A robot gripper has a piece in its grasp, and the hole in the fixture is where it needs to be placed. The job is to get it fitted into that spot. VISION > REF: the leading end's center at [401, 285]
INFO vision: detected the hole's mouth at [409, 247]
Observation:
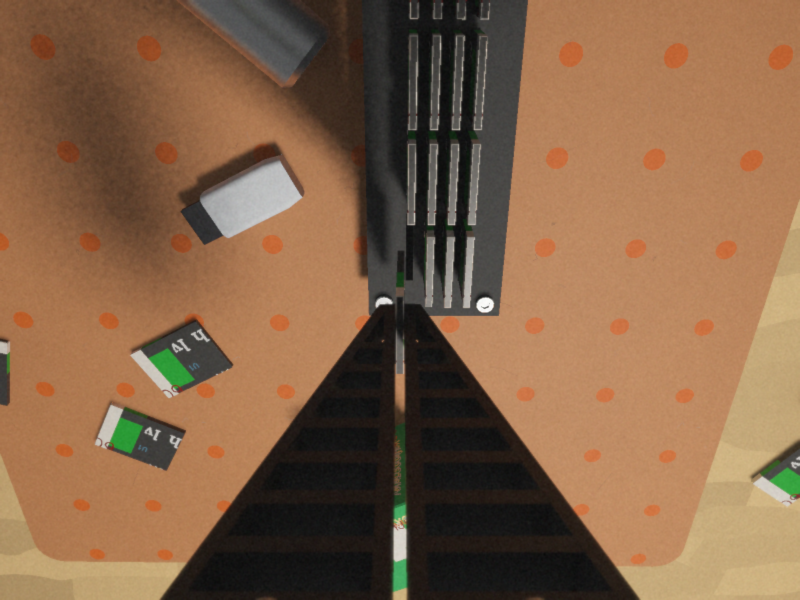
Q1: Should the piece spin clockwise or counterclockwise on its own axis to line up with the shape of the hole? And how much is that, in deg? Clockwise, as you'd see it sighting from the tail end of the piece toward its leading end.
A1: clockwise, 0.3 deg
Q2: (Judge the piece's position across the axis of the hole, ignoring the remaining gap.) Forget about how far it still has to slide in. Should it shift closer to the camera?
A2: Yes
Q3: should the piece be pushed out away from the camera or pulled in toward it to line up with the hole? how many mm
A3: pulled in toward the camera, 5.0 mm
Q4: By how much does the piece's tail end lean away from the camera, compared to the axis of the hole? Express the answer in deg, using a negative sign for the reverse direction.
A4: -2.2
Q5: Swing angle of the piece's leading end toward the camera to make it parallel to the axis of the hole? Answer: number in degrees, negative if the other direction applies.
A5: 2.2
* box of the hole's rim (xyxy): [405, 213, 413, 280]
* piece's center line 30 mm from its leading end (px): [399, 332]
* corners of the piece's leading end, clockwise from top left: [397, 250], [404, 250], [404, 319], [397, 319]
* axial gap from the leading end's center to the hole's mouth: 0.0179 m
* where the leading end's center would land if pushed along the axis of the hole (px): [401, 261]
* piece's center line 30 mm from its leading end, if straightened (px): [401, 336]
